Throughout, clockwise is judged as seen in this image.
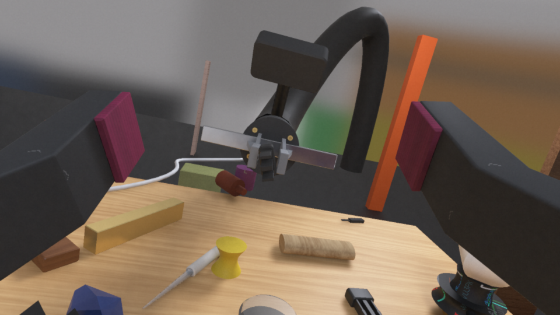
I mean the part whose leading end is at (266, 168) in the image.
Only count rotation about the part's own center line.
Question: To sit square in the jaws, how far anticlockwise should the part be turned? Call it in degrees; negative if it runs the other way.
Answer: -19

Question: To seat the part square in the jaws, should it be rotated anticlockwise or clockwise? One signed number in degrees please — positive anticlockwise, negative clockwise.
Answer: -19
